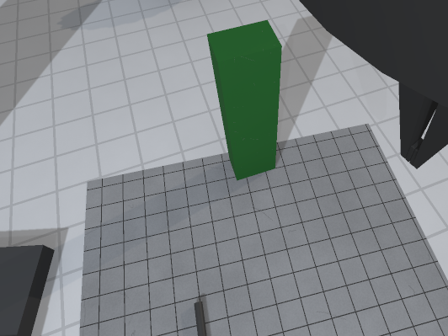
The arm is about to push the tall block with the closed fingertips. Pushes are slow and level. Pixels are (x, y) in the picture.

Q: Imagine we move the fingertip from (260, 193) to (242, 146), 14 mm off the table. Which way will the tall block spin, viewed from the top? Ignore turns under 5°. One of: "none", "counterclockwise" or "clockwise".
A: clockwise
